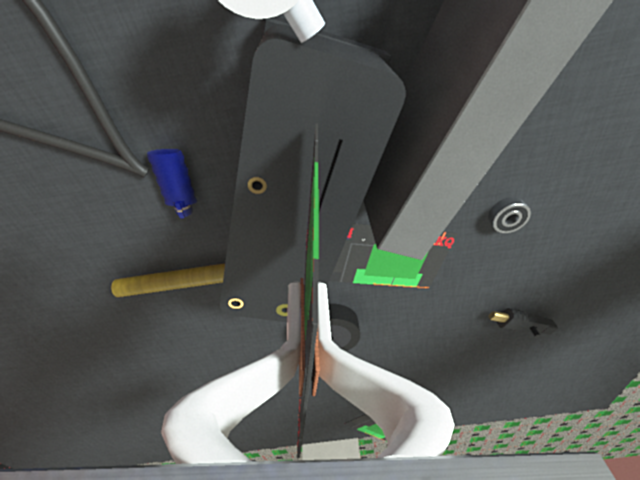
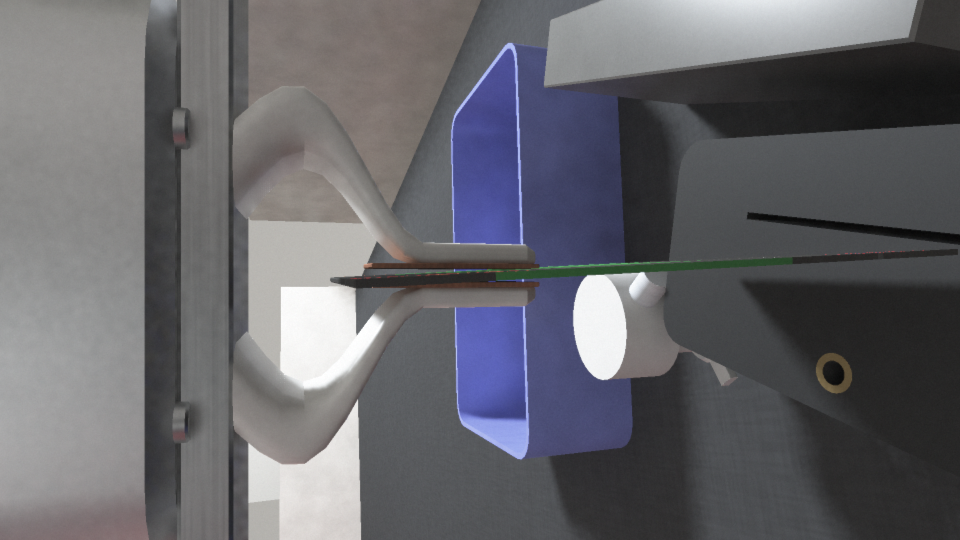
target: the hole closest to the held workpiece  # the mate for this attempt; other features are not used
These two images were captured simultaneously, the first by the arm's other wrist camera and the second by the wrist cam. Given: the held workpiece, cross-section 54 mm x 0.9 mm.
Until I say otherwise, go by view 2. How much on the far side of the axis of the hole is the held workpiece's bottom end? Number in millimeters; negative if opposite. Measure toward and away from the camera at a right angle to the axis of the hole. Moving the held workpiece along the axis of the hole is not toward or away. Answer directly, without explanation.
7

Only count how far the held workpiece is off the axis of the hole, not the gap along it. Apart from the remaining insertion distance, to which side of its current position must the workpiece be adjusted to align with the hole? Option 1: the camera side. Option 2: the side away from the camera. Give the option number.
1

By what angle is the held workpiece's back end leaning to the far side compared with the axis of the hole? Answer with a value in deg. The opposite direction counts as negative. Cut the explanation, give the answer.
0

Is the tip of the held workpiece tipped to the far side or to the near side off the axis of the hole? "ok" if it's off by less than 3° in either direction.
ok

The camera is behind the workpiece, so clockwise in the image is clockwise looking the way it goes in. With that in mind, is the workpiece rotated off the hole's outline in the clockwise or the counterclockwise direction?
It's rotated off in the counterclockwise direction.

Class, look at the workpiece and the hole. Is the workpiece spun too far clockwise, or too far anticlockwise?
anticlockwise

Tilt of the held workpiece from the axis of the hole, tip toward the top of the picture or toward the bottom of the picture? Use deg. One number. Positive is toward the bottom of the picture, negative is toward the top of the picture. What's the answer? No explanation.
-3
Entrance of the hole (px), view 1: (321, 199)
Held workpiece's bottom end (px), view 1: (311, 190)
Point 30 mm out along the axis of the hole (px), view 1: (326, 243)
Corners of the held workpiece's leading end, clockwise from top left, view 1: (315, 127), (317, 127), (308, 240), (306, 239)
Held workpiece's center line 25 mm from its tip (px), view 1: (310, 227)
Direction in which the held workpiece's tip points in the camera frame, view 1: [0.00, -0.62, 0.78]
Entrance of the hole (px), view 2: (858, 228)
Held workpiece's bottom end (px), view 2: (803, 257)
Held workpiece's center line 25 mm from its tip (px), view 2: (694, 263)
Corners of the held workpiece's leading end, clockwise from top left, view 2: (711, 258), (948, 249), (948, 255), (711, 262)
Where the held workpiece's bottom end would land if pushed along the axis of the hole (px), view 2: (823, 257)
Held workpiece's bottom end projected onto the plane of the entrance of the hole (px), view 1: (310, 183)

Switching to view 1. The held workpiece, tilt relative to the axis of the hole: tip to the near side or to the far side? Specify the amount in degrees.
Far side, 1°

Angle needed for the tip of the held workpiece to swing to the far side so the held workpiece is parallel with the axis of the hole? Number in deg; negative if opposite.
-1
